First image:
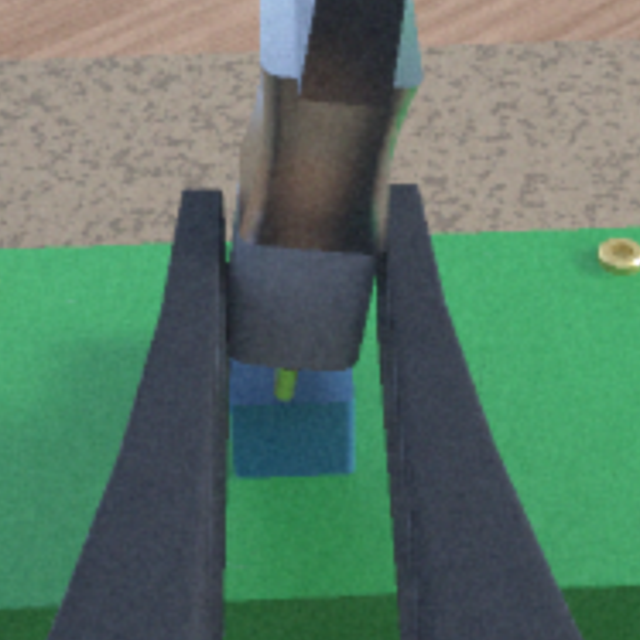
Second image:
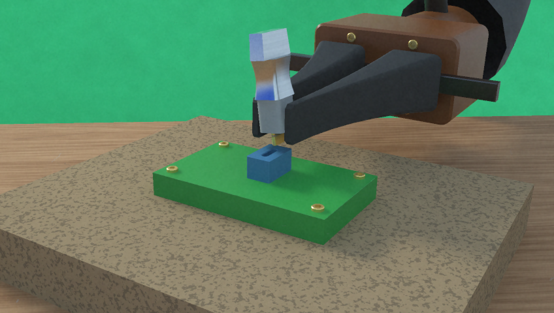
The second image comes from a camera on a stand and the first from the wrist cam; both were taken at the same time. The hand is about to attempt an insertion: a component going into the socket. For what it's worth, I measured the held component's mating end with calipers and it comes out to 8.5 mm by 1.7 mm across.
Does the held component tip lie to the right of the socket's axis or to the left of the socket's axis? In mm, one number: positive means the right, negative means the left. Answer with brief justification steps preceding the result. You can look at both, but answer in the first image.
Tip at (283, 366), socket at (289, 333)
Gap along the axis ≈ 2.1 mm
Pushed straight in, it lands at (284, 384)
Its miss has a component of 6.7 px to the left
Scale that way ≈ 11.54 px/mm
Offset = 6.7 / 11.54 = 0.6 mm
Answer: -0.6

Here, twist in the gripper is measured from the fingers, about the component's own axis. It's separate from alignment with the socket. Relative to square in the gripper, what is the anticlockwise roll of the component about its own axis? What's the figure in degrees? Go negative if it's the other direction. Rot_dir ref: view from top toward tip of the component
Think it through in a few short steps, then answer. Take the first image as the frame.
Across its tip, its midline runs from (274, 365) to (292, 366)
Square in the fingers, that would run from (274, 365) to (292, 366)
So it's rolled about 0°
Answer: 0

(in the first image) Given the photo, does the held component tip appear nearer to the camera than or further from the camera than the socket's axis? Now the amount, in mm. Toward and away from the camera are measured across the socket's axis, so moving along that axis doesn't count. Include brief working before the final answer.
The first image: tip at (283, 366), socket at (289, 333)
The second image: tip at (279, 143), socket at (269, 152)
Let g be the gap along the axis, d the offset away from the first image's camera, and s the offset to the right in the first image
s ≈ -0.6 mm
In the first image it looks -2.7 mm out along the axis: 0.74 g + 0.68 d = -2.7
In the second image it looks 3.7 mm out along the axis: 0.94 g - 0.3 d + 0.18 s = 3.7
Solving: g = 2.1 mm, d = -6.2 mm
Answer: nearer, 6.2 mm

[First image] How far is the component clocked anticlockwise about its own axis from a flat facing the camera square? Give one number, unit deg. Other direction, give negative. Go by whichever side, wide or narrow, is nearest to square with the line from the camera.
7

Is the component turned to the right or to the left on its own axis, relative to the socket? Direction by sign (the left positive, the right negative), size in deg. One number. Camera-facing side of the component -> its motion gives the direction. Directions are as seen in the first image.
1

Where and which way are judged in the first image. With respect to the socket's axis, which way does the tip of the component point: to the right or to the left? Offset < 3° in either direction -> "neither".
left

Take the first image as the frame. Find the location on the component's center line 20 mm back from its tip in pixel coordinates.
(314, 181)

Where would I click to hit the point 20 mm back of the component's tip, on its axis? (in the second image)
(274, 93)

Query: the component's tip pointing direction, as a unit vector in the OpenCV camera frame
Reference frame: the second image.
[0.10, 0.96, 0.28]

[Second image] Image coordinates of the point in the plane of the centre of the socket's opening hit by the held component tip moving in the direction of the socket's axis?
(279, 148)
